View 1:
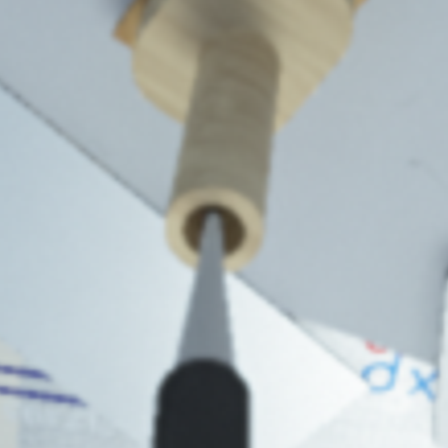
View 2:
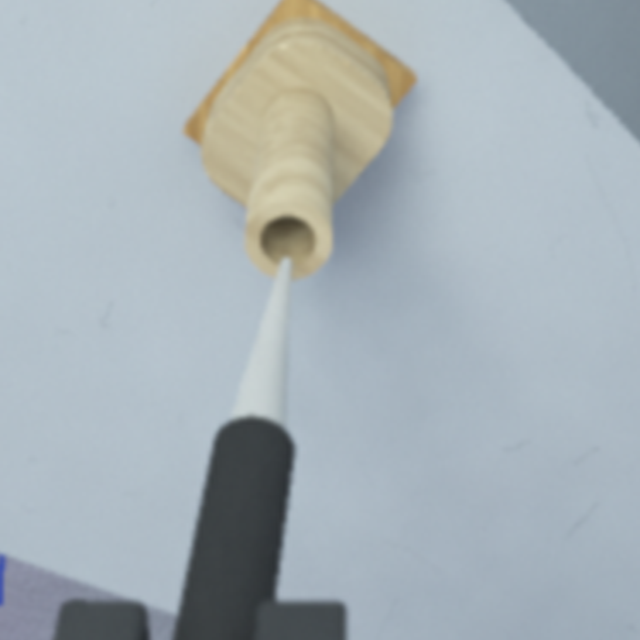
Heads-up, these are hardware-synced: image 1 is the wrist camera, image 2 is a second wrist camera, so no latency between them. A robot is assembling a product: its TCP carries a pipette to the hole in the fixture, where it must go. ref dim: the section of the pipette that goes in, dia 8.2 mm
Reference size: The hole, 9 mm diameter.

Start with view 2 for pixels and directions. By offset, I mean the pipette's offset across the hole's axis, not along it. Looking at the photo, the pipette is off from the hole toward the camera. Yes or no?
No

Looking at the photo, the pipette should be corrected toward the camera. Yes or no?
Yes

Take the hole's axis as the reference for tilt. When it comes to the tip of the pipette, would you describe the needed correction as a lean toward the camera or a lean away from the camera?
Away

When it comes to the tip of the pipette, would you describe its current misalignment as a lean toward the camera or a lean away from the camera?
Toward

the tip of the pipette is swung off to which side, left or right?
right

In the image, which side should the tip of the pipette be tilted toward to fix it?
Left
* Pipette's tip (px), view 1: (213, 219)
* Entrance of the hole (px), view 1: (213, 231)
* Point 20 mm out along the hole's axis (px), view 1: (202, 309)
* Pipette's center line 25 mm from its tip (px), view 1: (208, 305)
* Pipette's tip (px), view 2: (286, 262)
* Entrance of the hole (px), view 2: (287, 240)
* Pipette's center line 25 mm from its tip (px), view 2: (271, 351)
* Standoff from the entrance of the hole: 1.8 mm
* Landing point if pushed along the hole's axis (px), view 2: (287, 257)
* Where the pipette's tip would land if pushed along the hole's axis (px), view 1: (214, 213)
